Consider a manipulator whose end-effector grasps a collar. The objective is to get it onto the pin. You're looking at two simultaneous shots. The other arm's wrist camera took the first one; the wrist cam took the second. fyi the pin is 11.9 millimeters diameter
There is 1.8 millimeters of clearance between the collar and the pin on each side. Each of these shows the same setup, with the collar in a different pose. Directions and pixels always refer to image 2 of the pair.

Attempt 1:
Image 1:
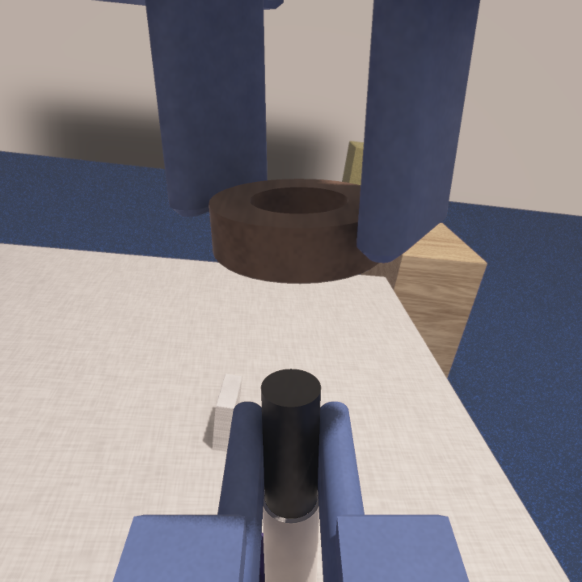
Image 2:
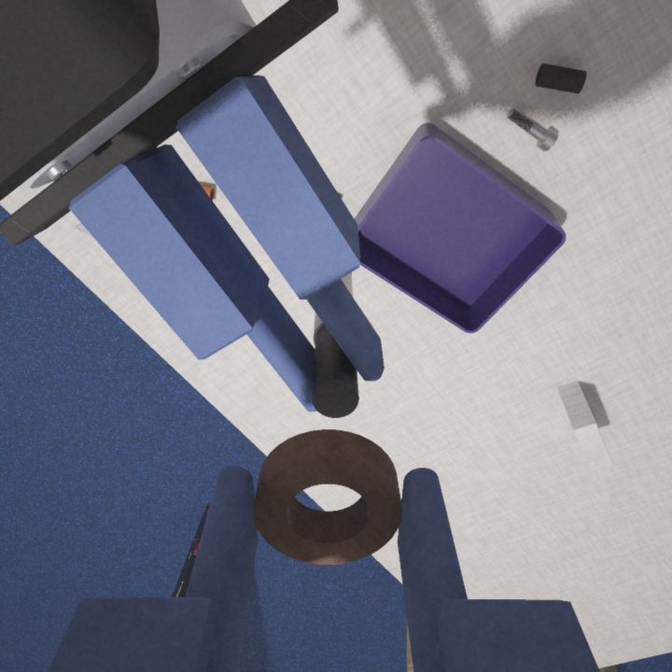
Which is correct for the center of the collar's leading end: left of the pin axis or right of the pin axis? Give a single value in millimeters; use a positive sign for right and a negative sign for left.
-1.7
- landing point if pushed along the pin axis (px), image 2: (328, 398)
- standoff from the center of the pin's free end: 29.5 mm

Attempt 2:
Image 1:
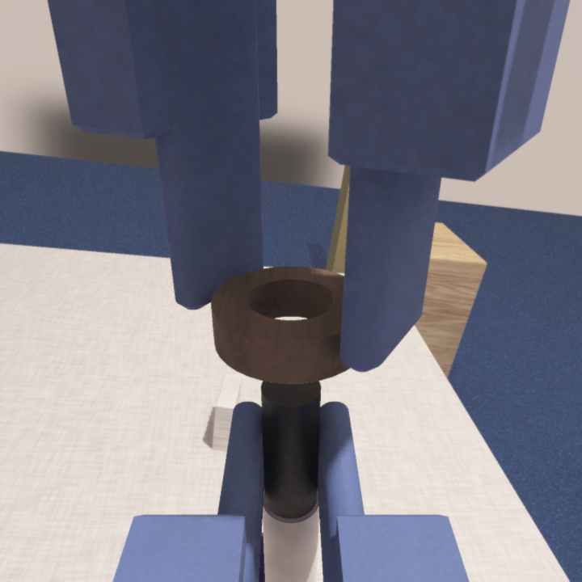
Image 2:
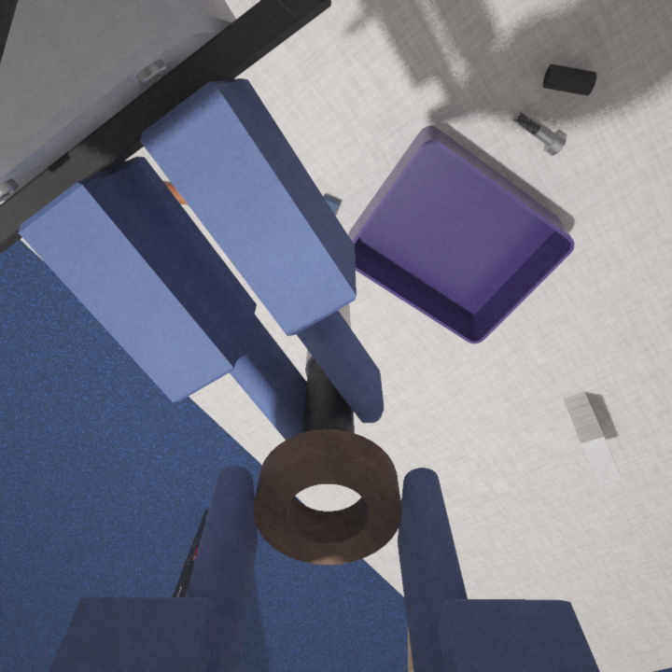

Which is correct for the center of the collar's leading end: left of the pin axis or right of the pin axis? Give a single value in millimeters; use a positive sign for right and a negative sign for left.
0.0
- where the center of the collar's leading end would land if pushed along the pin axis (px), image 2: (328, 446)
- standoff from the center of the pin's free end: 11.4 mm

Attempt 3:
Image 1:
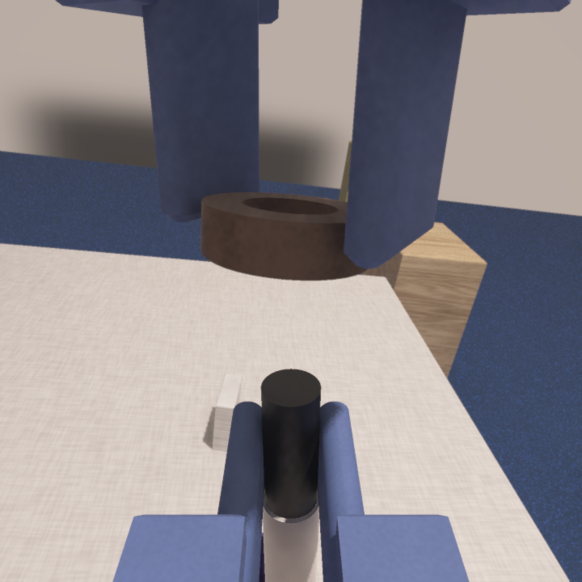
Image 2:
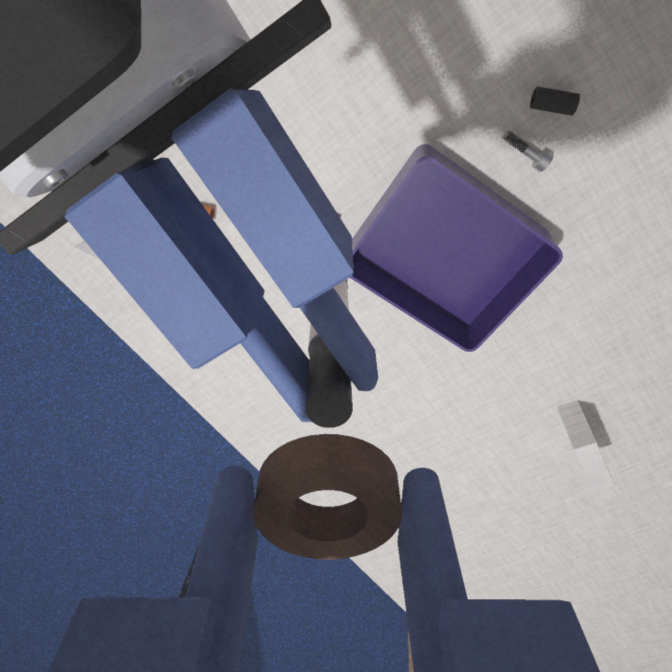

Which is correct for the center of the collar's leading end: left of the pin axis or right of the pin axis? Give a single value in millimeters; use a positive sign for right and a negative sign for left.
0.0
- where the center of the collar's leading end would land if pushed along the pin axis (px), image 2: (329, 403)
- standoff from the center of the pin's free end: 28.3 mm

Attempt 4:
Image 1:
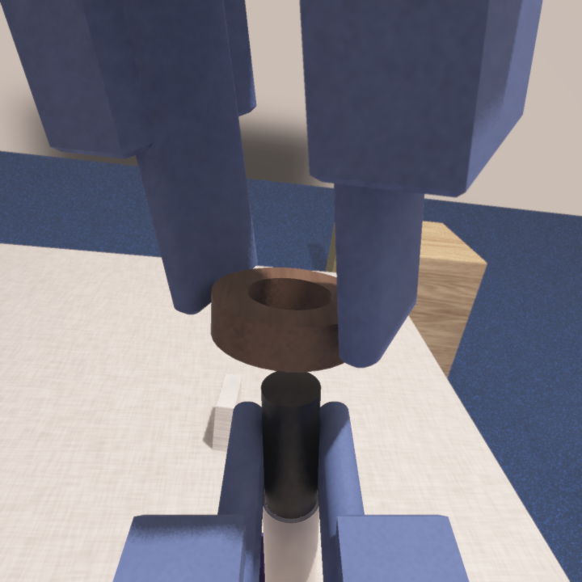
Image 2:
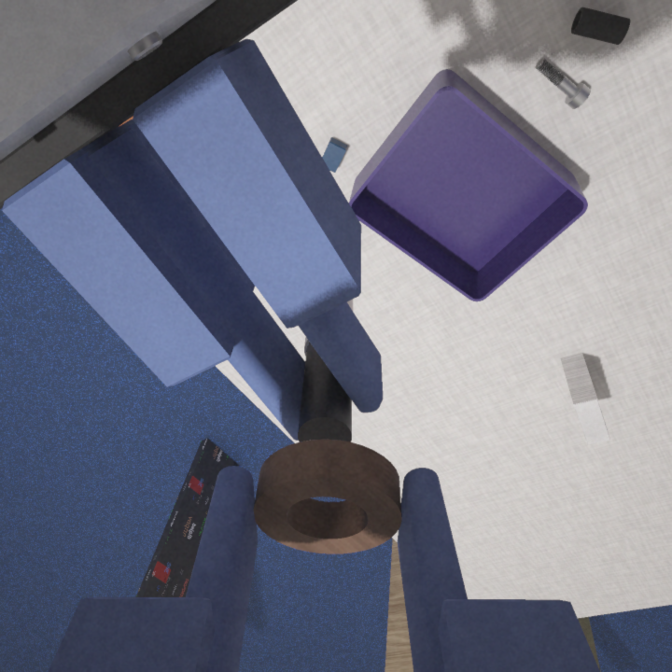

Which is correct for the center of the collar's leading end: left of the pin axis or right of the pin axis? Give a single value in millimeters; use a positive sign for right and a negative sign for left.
1.3
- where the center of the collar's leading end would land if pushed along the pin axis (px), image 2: (330, 439)
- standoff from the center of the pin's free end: 11.5 mm

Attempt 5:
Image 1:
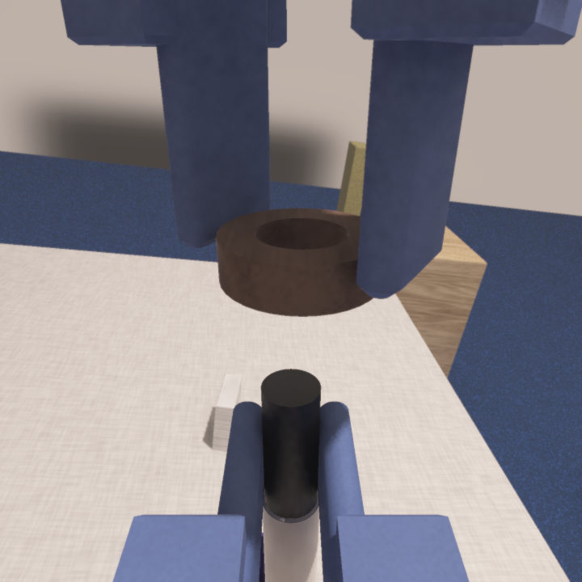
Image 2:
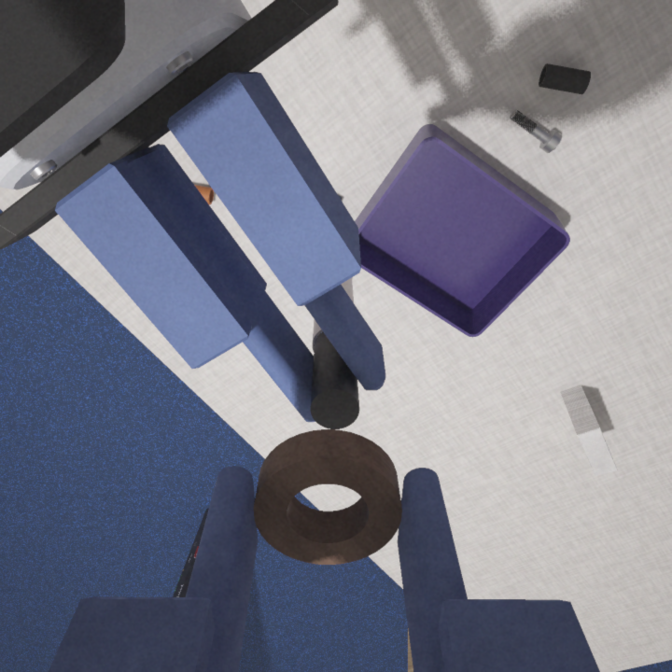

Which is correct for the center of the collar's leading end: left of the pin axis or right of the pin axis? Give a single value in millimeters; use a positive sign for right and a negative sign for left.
-1.4
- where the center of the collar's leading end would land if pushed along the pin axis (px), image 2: (329, 413)
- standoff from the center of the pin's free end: 23.6 mm
